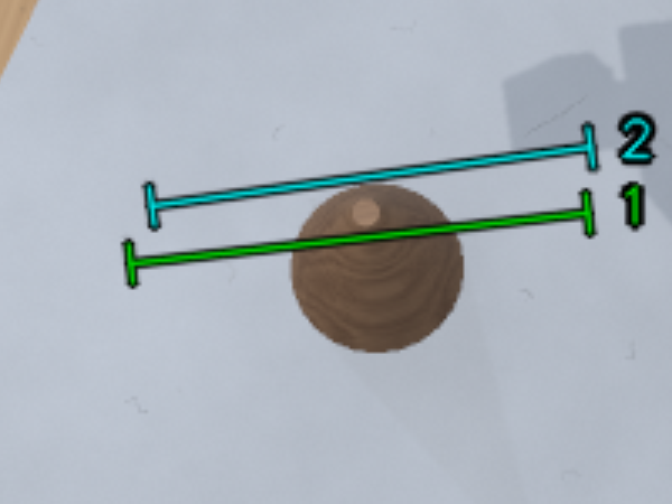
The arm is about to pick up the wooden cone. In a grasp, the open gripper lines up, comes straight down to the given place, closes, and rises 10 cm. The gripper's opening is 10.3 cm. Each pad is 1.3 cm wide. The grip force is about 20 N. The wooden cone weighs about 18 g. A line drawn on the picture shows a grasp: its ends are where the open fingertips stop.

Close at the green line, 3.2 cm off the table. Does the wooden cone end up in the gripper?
Yes.
